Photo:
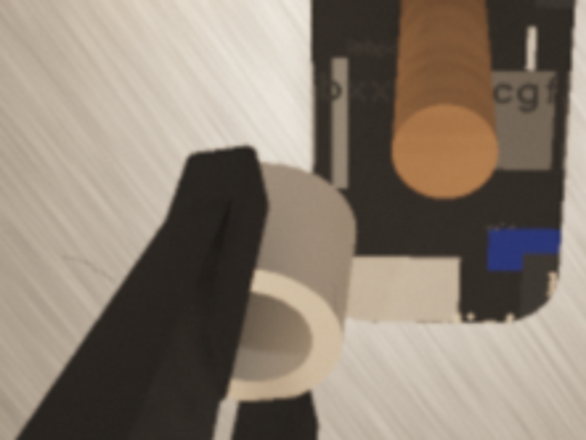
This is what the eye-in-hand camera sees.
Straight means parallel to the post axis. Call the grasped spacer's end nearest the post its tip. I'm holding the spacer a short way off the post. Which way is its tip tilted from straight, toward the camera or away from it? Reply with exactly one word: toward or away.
toward
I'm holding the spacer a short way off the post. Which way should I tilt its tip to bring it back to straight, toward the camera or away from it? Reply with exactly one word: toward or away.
away
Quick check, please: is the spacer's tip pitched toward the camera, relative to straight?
Yes
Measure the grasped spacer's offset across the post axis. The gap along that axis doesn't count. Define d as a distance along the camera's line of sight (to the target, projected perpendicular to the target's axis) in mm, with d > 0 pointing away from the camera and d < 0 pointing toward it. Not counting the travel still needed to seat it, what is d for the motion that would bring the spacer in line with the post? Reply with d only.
-8.0
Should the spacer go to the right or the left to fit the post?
It should go to the right.
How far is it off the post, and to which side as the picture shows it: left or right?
22.7 mm to the left
